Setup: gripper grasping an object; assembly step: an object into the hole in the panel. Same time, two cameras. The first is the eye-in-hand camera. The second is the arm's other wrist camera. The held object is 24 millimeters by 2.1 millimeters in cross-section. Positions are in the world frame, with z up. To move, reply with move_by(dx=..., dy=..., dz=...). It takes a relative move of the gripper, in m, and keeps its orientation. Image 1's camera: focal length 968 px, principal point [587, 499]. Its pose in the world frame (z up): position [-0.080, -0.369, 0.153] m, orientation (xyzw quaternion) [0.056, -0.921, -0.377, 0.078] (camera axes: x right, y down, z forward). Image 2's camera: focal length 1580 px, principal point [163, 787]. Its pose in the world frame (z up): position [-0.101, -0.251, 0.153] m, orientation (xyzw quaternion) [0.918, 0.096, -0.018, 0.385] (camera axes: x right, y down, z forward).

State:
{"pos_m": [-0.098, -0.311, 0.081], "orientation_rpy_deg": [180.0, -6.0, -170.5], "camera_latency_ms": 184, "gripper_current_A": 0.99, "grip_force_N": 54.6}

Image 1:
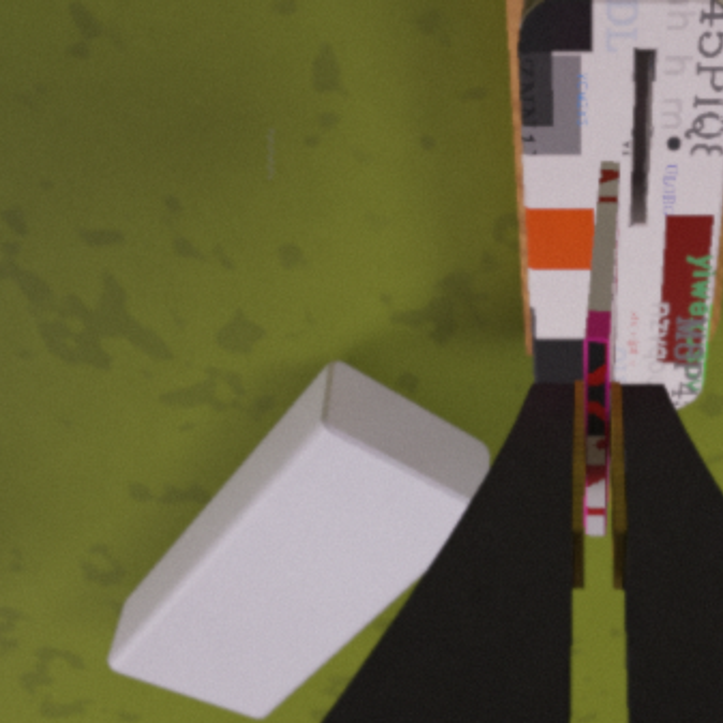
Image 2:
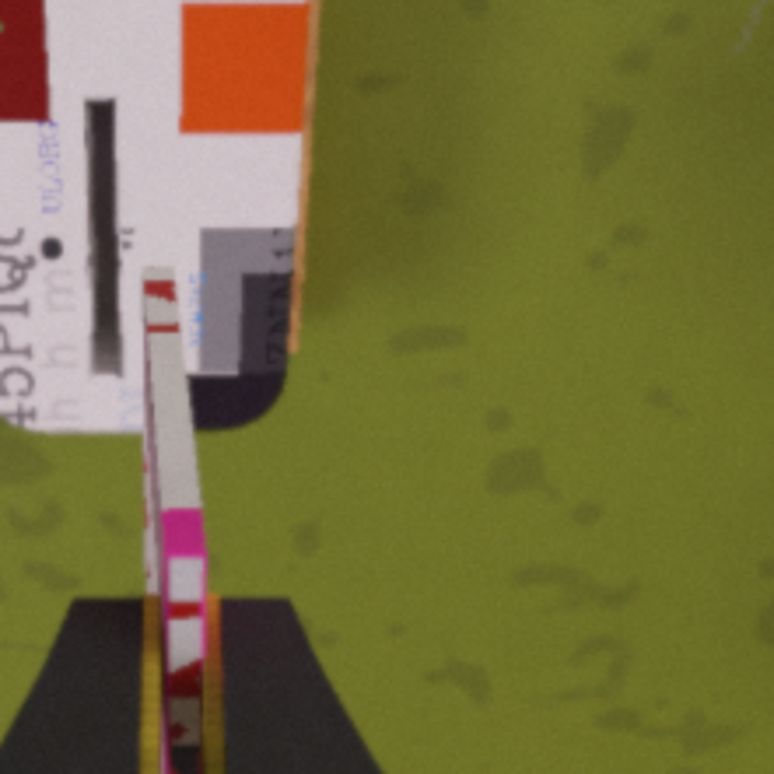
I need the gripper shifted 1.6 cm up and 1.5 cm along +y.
move_by(dx=0.000, dy=0.015, dz=0.016)
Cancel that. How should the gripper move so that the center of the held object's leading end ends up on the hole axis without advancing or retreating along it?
move_by(dx=-0.005, dy=-0.002, dz=0.000)
